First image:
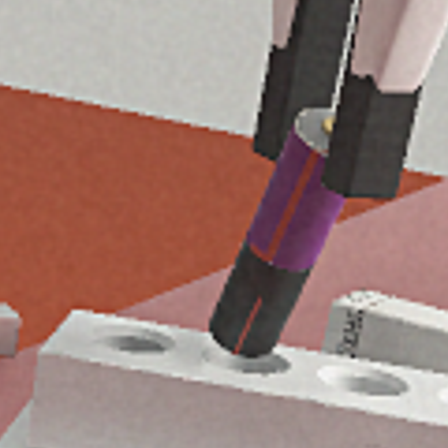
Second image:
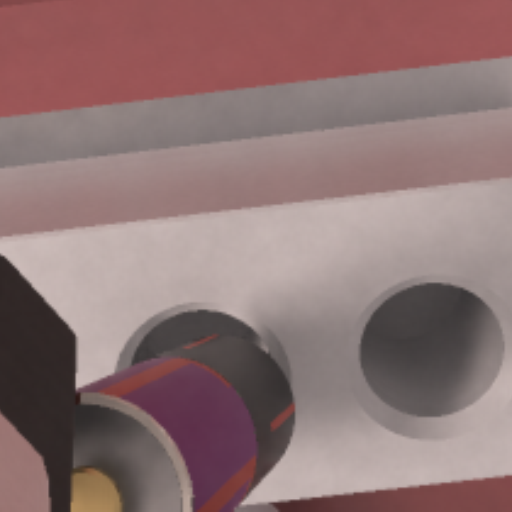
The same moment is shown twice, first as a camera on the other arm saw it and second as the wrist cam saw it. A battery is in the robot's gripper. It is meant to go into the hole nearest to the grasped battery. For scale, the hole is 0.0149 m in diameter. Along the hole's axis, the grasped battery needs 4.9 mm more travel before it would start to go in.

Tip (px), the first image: (242, 334)
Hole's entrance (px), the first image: (245, 359)
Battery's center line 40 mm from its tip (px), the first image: (313, 176)
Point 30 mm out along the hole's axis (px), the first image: (274, 212)
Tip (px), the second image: (223, 409)
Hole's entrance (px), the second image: (202, 385)
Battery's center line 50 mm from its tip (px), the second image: (88, 504)
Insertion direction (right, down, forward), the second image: [0.00, -0.19, 0.98]
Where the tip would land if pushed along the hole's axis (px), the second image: (219, 385)
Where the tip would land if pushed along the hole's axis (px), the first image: (237, 357)

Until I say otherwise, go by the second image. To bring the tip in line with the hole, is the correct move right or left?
Left

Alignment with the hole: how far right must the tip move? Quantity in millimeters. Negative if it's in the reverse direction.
-1.7

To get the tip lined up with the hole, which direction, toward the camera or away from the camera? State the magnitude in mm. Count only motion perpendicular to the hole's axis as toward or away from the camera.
Toward, 0.3 mm

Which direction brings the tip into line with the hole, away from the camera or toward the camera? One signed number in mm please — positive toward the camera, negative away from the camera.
0.3

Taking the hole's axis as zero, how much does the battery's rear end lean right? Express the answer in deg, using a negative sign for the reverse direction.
-12

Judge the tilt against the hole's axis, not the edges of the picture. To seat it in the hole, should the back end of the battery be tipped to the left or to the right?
right

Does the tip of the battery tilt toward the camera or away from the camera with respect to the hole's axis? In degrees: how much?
Away, 23 degrees

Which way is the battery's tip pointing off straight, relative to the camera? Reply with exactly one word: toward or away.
away

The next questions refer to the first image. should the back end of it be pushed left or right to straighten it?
left
